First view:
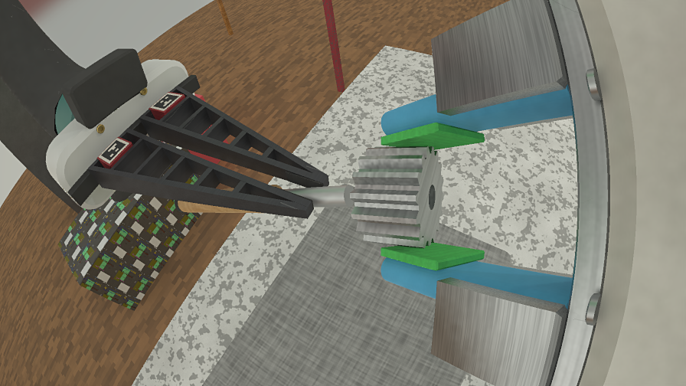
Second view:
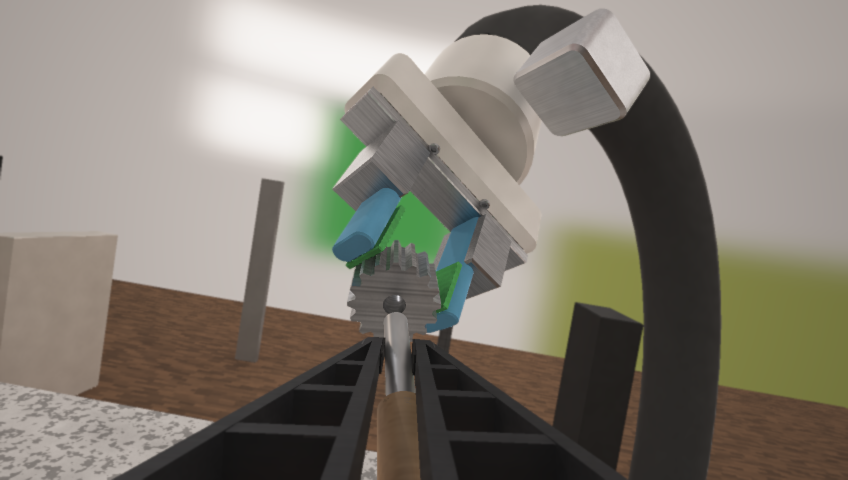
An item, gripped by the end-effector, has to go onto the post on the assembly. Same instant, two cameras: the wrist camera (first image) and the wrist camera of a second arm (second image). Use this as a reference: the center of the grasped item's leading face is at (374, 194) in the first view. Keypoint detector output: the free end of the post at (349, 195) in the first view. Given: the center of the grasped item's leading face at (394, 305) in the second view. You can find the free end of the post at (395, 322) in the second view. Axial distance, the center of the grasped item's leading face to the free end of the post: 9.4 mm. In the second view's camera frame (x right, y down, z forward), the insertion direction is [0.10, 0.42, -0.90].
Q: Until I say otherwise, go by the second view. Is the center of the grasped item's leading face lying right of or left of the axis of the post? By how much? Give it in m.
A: 0.000 m

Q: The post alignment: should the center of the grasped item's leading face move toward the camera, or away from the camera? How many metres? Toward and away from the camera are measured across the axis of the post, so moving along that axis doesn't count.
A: 0.000 m

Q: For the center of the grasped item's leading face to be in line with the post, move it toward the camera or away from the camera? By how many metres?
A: 0.000 m

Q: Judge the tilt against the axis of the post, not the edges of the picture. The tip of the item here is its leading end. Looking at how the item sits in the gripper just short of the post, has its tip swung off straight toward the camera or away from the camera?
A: Its tip has swung 3° toward the camera.

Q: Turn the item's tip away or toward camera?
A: away

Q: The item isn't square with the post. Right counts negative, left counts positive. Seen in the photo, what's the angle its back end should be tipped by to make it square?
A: 3°

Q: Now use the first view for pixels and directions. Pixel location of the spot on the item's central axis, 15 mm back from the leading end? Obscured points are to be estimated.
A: (418, 196)

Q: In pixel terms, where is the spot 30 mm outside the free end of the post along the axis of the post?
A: (436, 192)

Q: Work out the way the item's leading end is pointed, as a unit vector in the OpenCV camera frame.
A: [-0.85, -0.04, 0.53]

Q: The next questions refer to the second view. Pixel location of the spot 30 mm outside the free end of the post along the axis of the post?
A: (392, 274)

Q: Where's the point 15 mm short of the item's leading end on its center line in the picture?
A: (394, 284)

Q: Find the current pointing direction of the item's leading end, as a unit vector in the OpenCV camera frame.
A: [0.05, 0.37, -0.93]

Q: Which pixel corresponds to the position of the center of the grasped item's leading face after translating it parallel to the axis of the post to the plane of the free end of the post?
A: (395, 322)

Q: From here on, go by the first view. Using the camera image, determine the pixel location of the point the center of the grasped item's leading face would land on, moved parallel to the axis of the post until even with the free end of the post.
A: (349, 195)

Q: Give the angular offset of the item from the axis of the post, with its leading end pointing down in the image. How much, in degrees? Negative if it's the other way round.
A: -4

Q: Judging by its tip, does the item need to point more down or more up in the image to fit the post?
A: down
